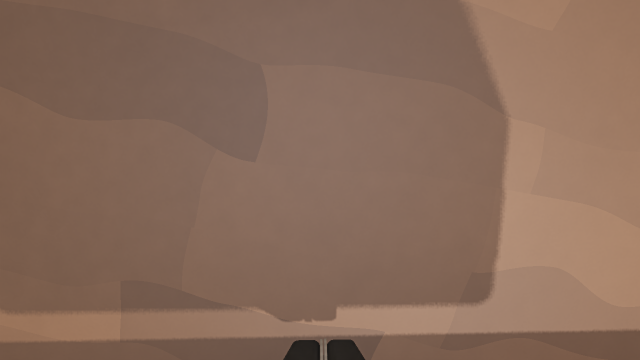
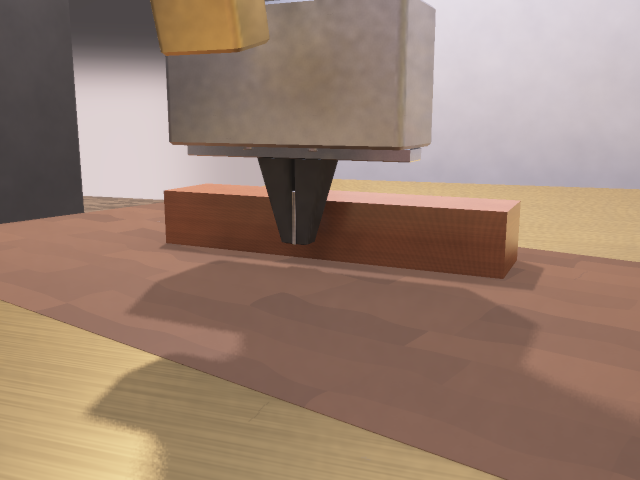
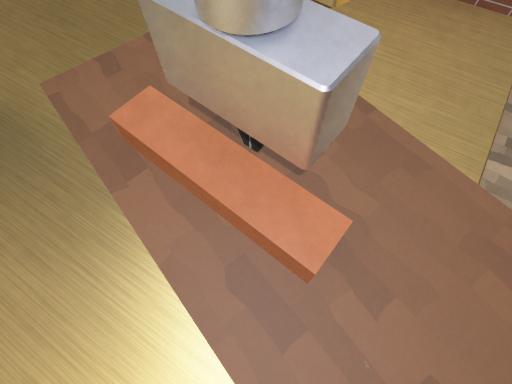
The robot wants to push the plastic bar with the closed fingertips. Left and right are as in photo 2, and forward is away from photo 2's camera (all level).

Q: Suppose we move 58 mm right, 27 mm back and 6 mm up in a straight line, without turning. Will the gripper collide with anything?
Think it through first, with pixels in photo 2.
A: Path of the gripper's tip: [298, 242] to [422, 240]
Height above the table: 12 mm to 18 mm
Nothing is in the way.
Answer: No.
